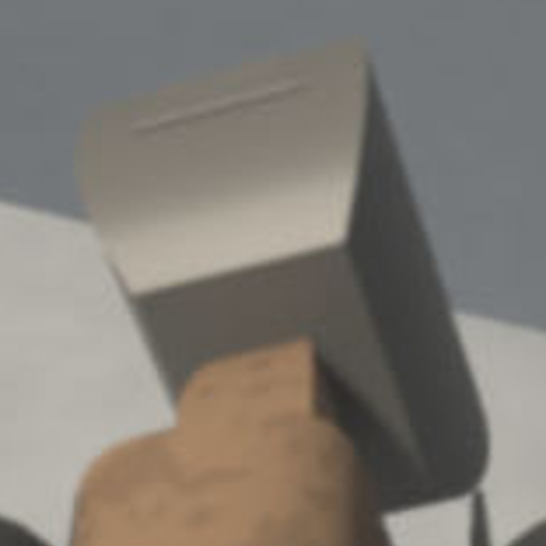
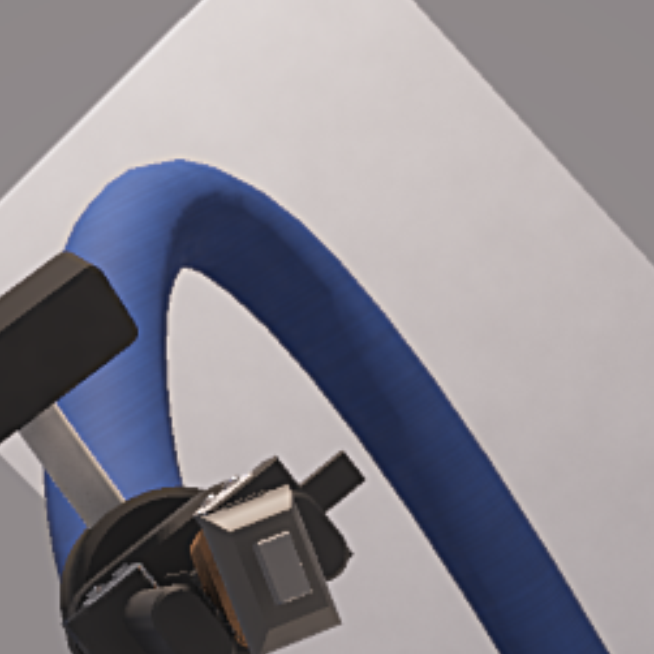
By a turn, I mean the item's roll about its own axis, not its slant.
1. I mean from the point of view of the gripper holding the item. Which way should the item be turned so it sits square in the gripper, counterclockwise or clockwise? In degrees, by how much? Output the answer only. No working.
18° clockwise

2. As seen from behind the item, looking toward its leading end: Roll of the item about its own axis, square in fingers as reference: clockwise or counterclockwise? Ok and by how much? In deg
18° counterclockwise

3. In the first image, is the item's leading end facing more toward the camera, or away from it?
away

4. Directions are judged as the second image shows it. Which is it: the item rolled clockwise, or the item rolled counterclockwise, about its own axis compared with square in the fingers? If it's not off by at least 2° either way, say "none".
clockwise
